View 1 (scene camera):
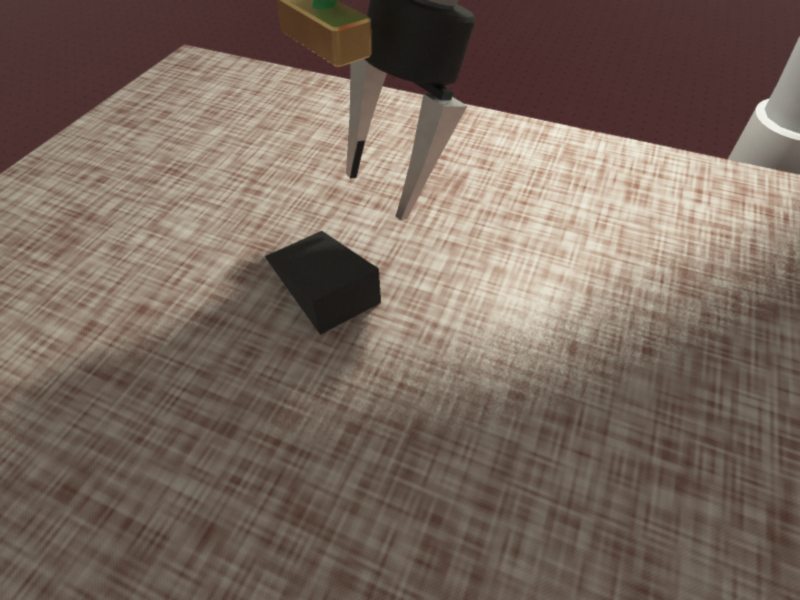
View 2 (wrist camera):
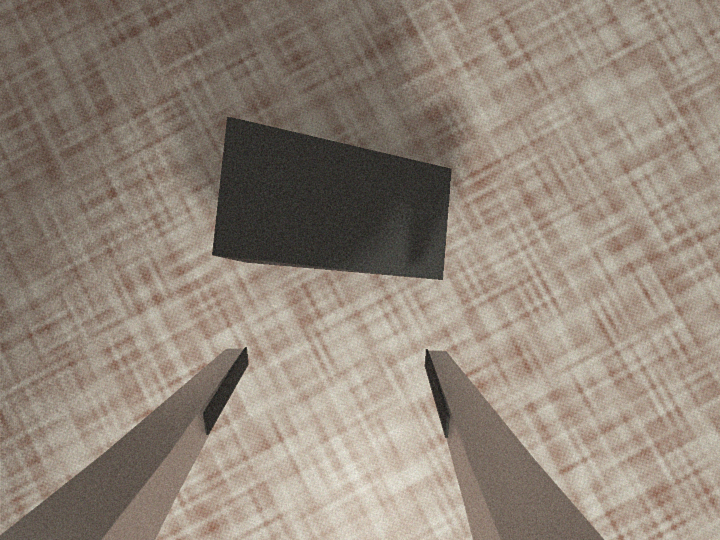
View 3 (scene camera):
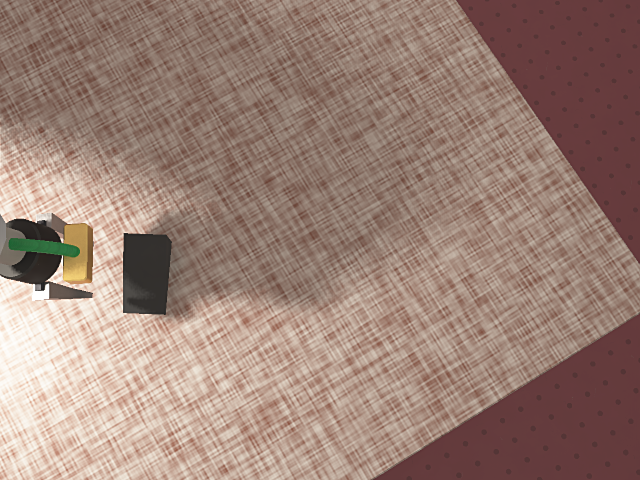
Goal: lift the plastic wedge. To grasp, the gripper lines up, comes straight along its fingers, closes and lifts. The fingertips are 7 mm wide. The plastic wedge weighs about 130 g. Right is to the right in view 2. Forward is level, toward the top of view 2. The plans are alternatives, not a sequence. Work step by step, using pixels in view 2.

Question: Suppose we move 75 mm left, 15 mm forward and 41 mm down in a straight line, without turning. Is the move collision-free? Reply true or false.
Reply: Path of the gripper's tip: (336, 356) to (187, 308)
Height above the table: 62 mm to 21 mm
Nothing is in the way.
Answer: true

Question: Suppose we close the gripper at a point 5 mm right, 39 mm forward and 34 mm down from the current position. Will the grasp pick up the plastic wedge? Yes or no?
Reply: Open fingertips: (284, 256) and (423, 257)
Their height above the table: 28 mm
Way in: a finger hits the plastic wedge at (269, 261).
Answer: No
